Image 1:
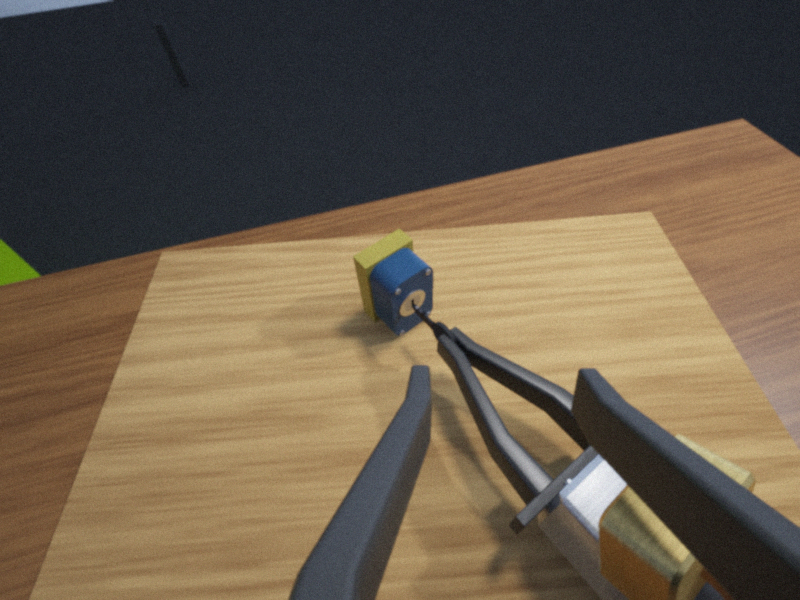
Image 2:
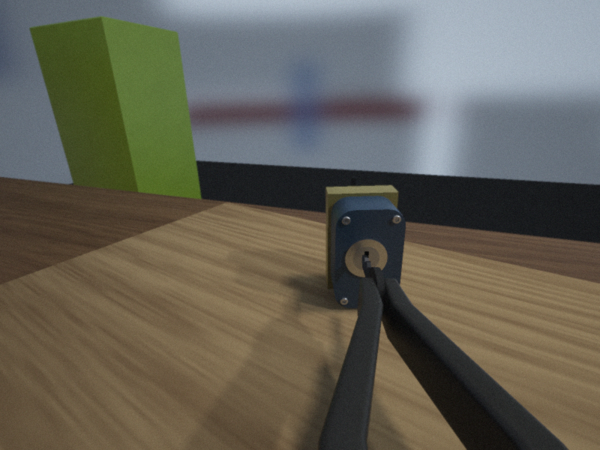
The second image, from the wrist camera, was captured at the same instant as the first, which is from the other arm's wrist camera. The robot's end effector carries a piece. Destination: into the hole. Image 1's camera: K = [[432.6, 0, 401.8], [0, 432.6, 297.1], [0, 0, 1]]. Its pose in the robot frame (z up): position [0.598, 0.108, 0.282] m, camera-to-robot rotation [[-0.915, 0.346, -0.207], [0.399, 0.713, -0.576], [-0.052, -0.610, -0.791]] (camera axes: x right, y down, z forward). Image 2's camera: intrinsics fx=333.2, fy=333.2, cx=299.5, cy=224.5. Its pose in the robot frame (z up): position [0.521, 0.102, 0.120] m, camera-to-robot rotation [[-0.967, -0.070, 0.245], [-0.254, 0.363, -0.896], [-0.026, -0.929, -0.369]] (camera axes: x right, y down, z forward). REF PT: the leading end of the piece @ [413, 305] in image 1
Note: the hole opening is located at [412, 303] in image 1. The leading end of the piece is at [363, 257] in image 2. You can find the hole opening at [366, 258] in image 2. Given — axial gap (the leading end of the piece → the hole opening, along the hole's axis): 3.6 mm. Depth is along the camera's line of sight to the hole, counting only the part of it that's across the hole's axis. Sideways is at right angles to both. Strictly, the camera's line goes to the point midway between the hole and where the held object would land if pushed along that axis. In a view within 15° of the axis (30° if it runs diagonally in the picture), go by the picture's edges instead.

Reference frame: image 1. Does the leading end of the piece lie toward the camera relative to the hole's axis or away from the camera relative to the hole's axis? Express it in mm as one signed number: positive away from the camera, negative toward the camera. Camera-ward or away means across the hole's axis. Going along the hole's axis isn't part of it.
-3.4
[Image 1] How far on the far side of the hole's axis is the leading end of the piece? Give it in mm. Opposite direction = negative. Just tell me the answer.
-3.4
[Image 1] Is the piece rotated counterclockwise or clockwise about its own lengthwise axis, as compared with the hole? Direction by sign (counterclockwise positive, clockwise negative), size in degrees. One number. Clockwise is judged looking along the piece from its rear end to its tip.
-2
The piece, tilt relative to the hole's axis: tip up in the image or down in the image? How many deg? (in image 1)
up, 2°
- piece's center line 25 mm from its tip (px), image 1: [436, 328]
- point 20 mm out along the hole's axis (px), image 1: [431, 320]
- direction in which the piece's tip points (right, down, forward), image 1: [-0.60, -0.61, 0.51]
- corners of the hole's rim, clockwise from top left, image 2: [364, 251], [369, 251], [368, 266], [363, 266]
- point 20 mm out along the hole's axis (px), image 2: [374, 277]
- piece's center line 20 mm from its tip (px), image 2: [370, 276]
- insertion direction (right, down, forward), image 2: [-0.01, -0.37, 0.93]
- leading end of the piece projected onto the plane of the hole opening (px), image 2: [362, 254]
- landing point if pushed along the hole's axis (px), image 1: [410, 302]
